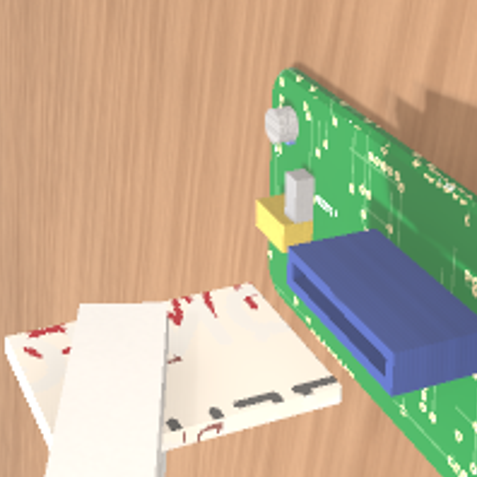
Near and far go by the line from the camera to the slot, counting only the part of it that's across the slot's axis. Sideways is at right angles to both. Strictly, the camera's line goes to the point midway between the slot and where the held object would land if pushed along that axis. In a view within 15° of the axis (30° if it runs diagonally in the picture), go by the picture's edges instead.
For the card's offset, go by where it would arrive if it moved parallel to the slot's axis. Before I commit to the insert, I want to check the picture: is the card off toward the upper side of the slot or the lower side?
It's off toward the lower side in the picture.
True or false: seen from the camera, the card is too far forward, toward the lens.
True
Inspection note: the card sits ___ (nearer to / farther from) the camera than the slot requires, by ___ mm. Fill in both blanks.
Nearer to, 5 mm
